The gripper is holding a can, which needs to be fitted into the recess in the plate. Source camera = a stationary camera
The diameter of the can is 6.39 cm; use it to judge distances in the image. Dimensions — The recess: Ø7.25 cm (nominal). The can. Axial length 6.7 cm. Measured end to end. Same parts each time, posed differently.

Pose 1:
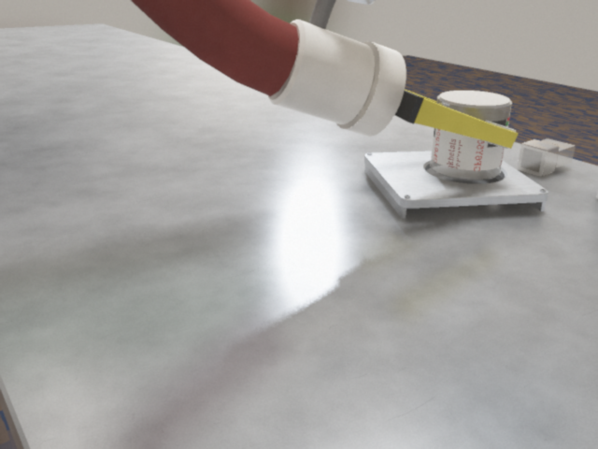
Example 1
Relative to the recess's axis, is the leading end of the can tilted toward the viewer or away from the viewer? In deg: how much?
0.0 degrees

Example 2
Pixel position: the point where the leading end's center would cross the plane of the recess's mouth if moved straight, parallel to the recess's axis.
[464, 169]

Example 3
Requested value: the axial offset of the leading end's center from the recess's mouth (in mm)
0.2

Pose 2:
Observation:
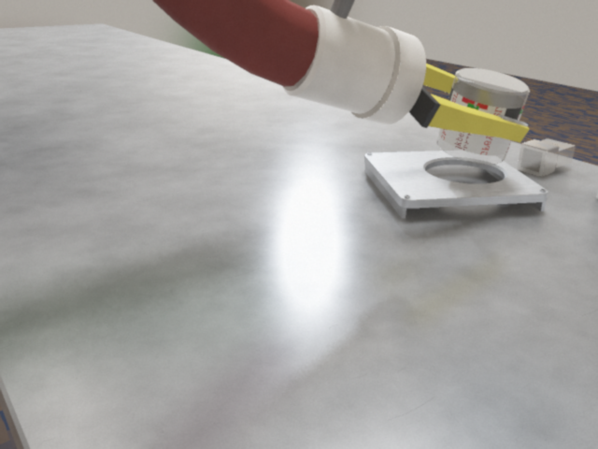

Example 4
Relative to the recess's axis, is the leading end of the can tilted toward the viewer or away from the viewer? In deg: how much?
4.6 degrees away

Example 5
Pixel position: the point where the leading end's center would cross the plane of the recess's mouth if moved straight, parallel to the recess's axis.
[467, 169]

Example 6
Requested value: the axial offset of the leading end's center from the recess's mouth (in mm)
18.6

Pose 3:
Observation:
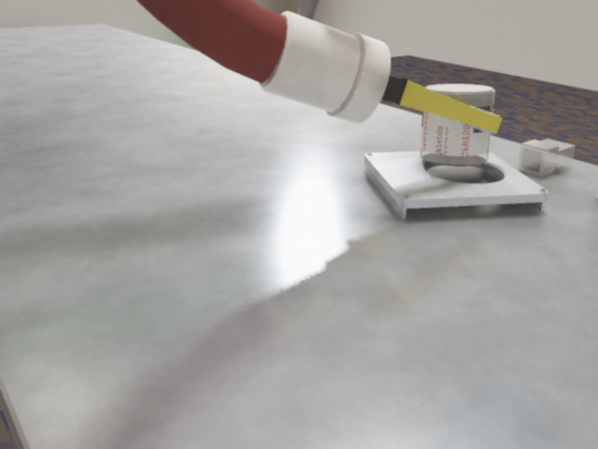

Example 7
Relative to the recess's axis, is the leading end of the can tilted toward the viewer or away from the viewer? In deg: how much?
4.3 degrees toward

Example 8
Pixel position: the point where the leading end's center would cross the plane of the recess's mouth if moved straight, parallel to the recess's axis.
[453, 162]

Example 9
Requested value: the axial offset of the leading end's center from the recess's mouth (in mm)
3.5

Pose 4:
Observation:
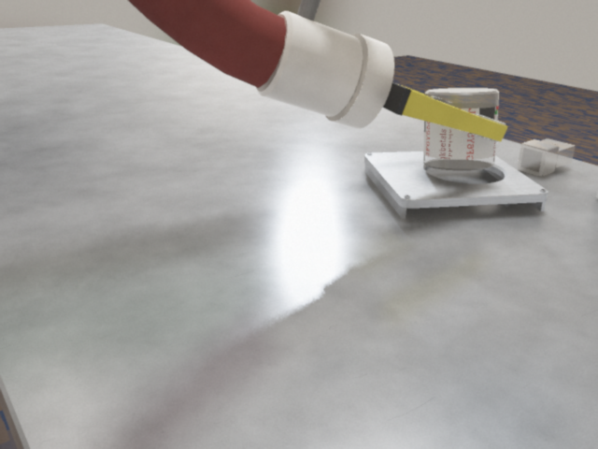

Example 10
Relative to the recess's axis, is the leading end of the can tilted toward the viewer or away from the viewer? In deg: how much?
7.5 degrees toward

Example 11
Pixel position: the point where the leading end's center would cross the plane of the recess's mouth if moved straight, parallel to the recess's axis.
[457, 170]

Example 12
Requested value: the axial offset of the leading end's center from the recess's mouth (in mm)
6.0

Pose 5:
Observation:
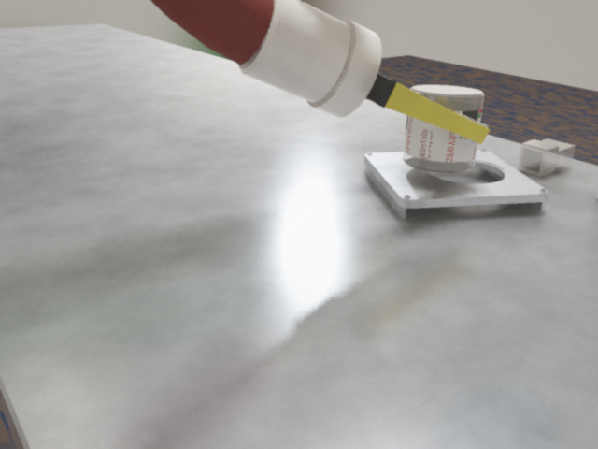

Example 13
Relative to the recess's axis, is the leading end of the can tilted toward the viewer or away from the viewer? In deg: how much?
4.3 degrees toward

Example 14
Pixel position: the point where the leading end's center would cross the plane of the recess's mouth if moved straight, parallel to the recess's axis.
[436, 172]

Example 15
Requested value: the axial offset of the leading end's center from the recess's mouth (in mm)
7.6

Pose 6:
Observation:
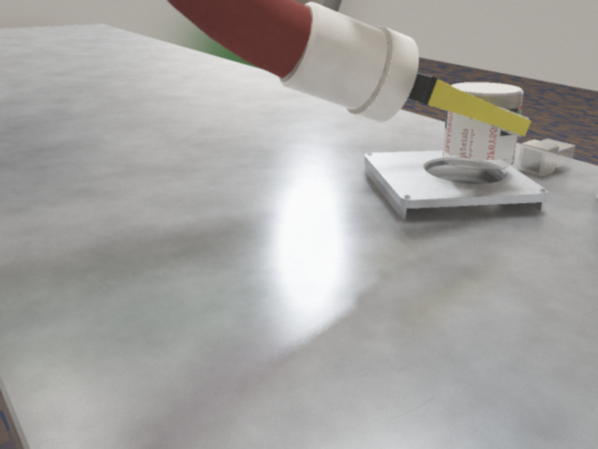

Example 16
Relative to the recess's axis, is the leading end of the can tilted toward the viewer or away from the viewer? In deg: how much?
2.3 degrees toward

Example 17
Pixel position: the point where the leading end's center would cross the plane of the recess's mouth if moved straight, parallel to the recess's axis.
[475, 170]

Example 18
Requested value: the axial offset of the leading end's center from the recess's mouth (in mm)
8.9

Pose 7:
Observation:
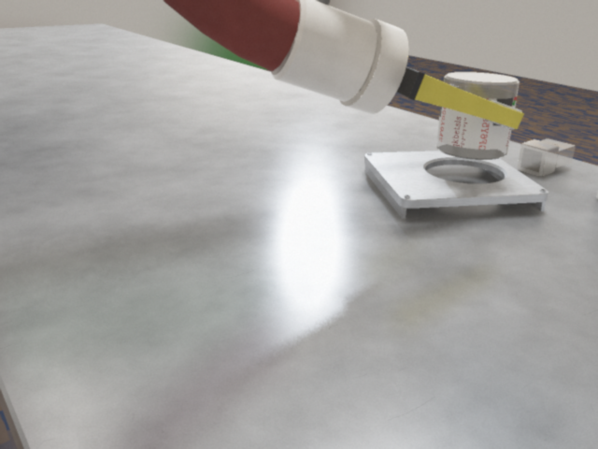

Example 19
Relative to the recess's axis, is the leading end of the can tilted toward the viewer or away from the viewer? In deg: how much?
2.8 degrees toward

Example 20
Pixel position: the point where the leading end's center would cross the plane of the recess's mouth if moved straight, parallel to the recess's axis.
[468, 169]

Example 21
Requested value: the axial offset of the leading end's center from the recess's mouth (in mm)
17.5

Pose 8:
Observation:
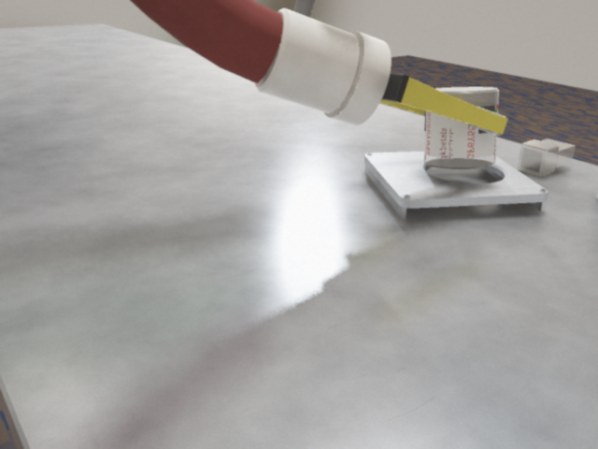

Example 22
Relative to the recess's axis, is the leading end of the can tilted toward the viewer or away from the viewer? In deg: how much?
7.7 degrees toward

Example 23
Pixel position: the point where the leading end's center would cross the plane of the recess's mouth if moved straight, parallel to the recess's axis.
[458, 170]

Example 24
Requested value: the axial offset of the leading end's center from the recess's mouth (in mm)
6.7
